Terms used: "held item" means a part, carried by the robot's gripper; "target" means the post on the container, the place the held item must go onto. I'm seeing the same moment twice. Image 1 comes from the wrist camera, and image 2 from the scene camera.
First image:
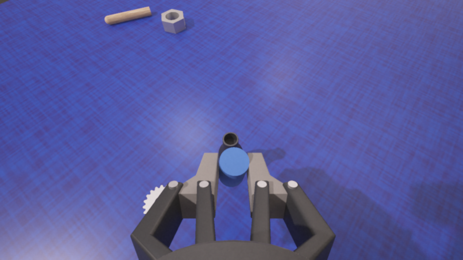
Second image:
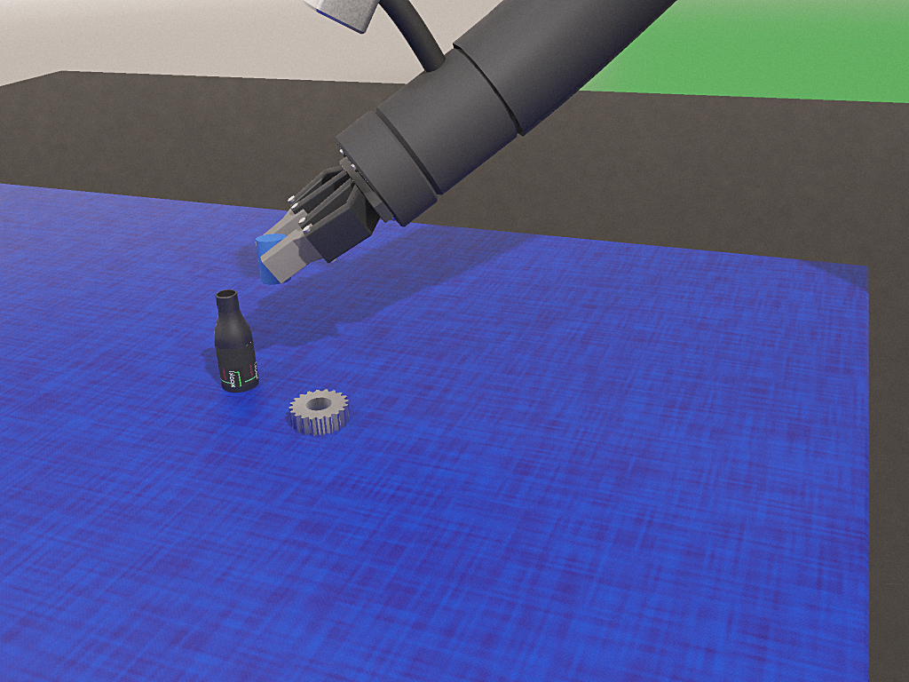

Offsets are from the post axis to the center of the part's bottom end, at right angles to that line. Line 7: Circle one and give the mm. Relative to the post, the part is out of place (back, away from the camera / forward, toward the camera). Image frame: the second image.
Back, away from the camera, 2 mm
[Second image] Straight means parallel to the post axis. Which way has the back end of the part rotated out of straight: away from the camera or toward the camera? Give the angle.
Away from the camera, 5°
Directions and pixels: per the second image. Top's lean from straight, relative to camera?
5° away from the camera.
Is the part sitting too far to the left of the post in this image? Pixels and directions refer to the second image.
No
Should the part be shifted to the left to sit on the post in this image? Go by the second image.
Yes
